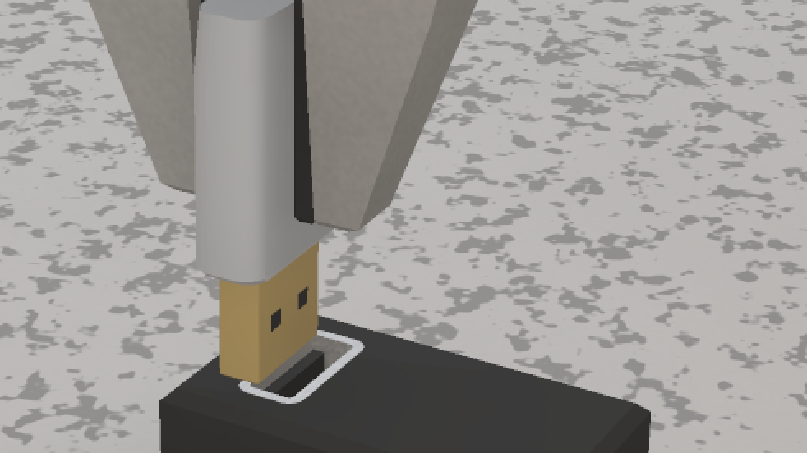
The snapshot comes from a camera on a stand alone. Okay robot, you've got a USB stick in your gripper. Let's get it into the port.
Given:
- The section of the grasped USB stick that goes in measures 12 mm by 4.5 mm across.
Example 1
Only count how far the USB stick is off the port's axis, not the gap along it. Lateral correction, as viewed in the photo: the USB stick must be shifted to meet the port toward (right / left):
Right
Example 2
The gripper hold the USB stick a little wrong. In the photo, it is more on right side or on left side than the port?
Left side
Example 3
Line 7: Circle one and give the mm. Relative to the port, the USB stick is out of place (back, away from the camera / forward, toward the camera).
Forward, toward the camera, 2.8 mm
